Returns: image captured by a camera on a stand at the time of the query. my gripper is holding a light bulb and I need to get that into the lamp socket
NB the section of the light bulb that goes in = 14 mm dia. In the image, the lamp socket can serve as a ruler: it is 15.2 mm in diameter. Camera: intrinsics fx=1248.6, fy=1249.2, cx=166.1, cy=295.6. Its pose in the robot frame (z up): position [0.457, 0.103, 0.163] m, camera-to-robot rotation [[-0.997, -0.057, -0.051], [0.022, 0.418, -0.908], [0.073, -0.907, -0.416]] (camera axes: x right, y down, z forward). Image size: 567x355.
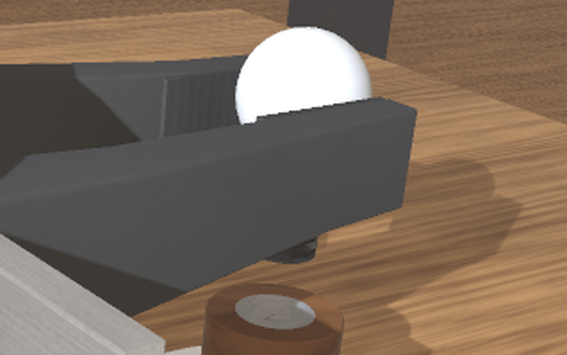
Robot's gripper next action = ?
Tilt the light bulb's tail end 2.0° left, pivoting on its bottom. Shift the light bulb 1 mm right. Then slide it straight in.
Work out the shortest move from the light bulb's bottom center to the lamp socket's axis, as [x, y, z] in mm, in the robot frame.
[-0.5, 0.5, 0.0]
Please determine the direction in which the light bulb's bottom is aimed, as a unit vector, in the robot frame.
[0.04, 0.03, -1.00]
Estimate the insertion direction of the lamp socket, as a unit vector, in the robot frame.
[0.00, 0.00, -1.00]
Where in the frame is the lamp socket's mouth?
(275, 311)
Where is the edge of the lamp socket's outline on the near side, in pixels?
(273, 328)
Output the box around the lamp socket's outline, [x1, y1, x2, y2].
[235, 294, 315, 329]
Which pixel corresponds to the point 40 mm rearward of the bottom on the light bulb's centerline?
(313, 35)
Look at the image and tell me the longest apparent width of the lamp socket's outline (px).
81 px
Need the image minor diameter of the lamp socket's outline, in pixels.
33 px
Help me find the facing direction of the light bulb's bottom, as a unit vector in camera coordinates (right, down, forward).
[-0.11, 0.91, 0.39]
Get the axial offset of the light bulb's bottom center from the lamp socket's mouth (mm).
12 mm
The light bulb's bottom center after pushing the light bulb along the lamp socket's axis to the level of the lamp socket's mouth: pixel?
(272, 309)
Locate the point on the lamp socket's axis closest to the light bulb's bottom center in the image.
(282, 252)
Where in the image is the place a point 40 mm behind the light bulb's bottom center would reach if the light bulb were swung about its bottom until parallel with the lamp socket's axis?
(305, 35)
